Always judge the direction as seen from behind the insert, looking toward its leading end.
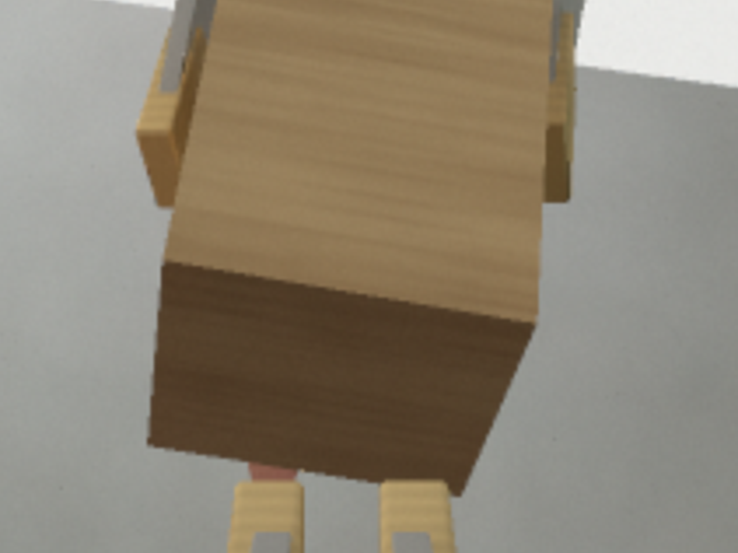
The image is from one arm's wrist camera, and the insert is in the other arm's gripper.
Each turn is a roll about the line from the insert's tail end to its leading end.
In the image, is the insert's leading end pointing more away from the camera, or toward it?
Toward

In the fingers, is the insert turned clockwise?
No
